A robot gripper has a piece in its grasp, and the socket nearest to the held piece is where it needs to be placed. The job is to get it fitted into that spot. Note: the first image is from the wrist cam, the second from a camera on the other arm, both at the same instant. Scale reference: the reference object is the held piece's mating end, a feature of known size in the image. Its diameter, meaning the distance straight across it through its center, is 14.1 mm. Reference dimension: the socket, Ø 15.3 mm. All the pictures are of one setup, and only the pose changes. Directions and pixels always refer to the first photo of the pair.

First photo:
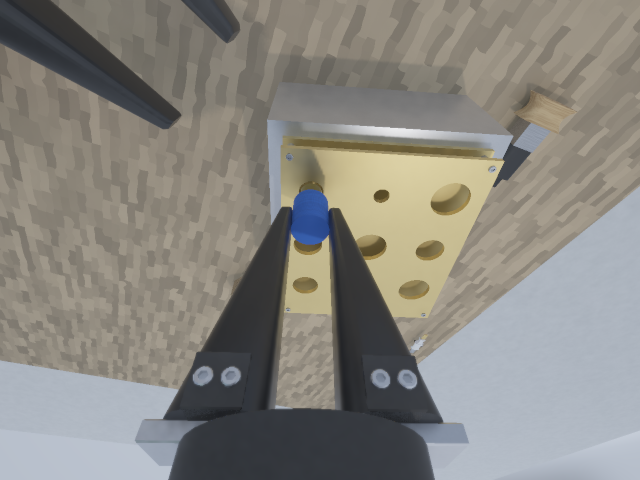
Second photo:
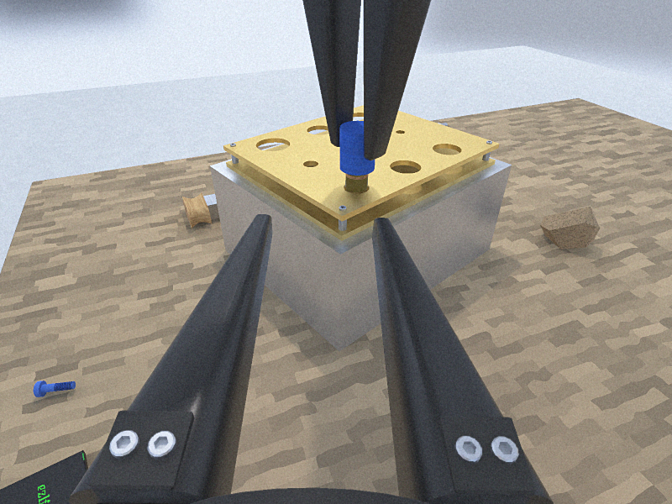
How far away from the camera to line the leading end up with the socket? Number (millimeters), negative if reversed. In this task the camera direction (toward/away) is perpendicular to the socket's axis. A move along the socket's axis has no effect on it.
0.0
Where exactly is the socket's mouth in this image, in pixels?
[311, 192]
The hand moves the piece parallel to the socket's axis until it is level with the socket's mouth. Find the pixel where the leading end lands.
[311, 192]

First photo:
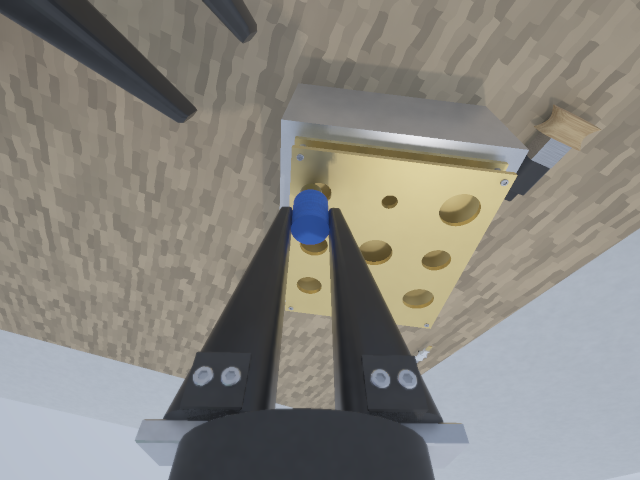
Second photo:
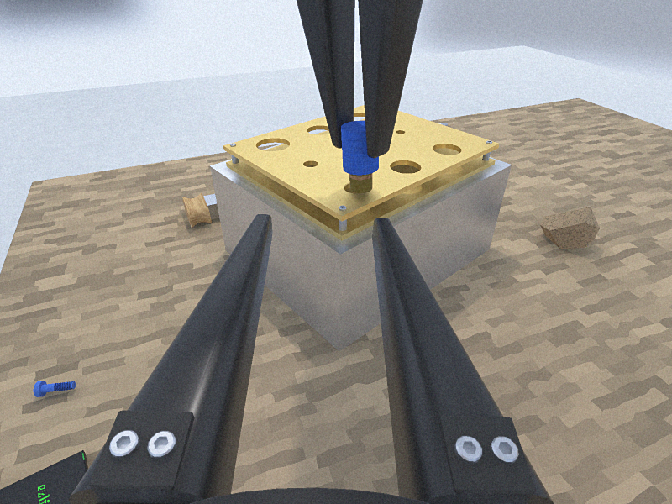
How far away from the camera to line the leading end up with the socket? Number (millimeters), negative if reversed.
0.9
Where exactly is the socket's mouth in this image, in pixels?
[319, 193]
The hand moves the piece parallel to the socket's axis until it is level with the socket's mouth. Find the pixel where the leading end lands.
[311, 190]

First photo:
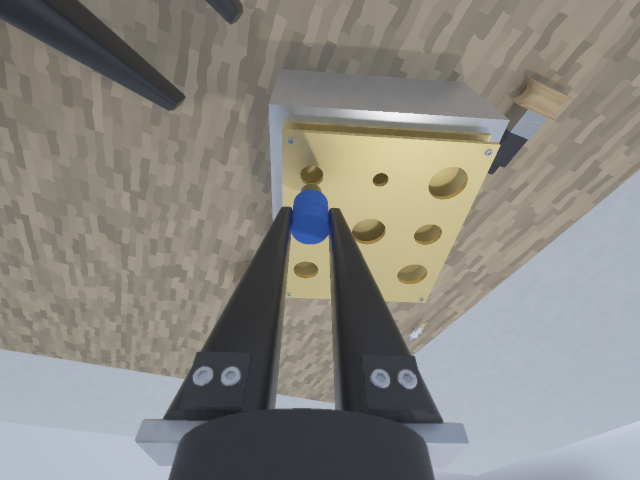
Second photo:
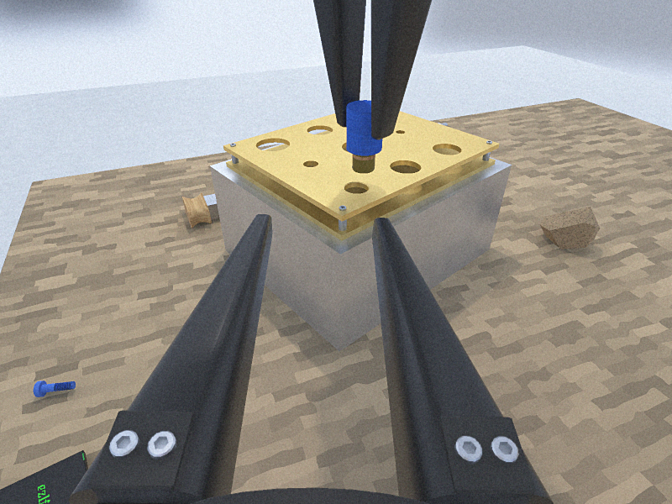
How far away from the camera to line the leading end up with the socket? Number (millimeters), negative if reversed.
-5.5
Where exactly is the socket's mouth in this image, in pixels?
[311, 176]
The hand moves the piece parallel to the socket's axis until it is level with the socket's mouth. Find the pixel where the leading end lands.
[311, 183]
